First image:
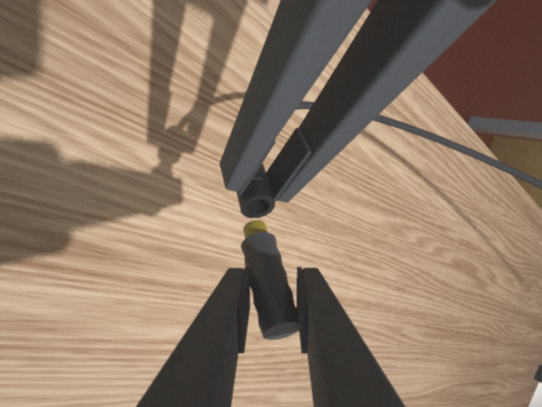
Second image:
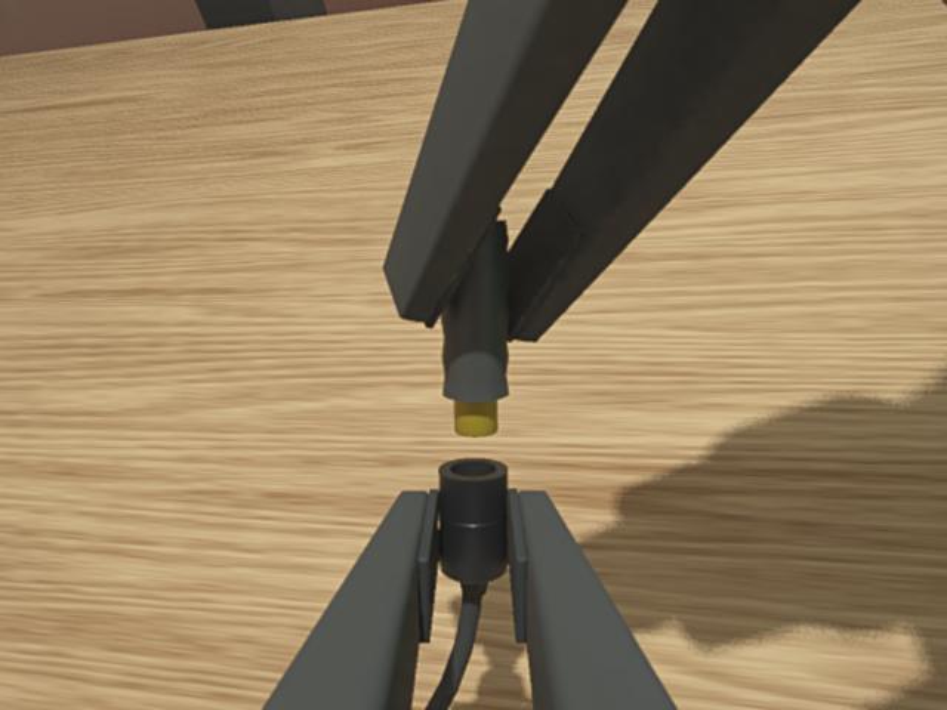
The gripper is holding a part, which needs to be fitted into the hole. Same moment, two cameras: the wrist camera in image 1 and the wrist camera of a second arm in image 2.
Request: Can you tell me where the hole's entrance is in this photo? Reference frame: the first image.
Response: (257, 207)
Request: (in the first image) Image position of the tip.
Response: (254, 227)
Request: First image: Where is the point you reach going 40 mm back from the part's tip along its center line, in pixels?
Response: (276, 310)
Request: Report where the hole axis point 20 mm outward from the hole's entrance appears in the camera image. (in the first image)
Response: (267, 244)
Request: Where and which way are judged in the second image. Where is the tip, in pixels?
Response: (476, 430)
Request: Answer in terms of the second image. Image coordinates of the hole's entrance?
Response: (473, 468)
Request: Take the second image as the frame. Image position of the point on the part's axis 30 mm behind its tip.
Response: (474, 302)
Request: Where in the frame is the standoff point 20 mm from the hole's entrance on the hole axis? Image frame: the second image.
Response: (472, 382)
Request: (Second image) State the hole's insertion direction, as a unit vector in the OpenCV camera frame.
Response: [0.01, 0.99, 0.16]
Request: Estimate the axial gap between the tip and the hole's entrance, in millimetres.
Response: 7.3 mm
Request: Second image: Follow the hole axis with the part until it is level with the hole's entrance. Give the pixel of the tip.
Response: (476, 461)
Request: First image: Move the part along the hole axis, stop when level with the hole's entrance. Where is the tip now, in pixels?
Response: (251, 214)
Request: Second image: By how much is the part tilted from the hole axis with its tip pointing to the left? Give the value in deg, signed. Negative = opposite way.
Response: 0
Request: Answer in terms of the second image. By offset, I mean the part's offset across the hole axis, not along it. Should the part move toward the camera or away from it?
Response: toward
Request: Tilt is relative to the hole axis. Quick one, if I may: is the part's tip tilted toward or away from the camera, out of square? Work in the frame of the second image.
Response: Away
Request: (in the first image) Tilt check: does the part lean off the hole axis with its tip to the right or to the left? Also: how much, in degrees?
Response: Left, 1 deg
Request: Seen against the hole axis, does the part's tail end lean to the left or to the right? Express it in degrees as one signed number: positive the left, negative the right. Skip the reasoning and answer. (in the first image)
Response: -1
